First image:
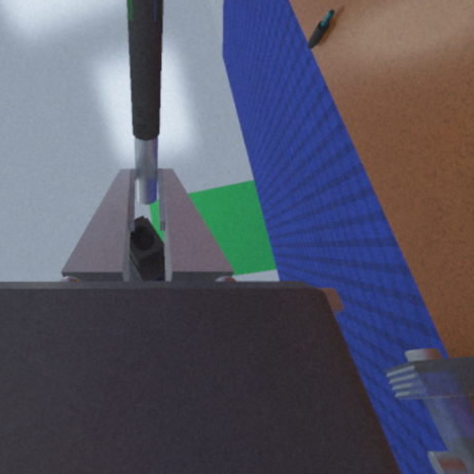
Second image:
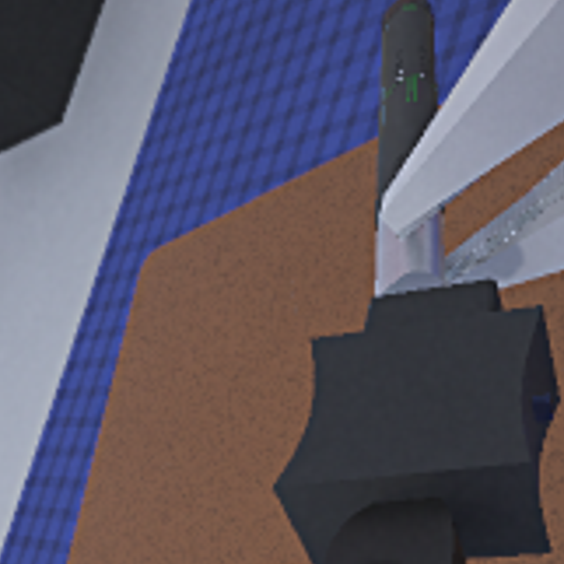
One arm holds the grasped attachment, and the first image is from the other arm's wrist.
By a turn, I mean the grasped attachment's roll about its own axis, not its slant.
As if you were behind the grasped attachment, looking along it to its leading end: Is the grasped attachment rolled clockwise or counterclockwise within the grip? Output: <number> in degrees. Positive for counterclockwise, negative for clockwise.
16.0
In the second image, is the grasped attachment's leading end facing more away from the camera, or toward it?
Away
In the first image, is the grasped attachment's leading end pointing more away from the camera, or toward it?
Toward
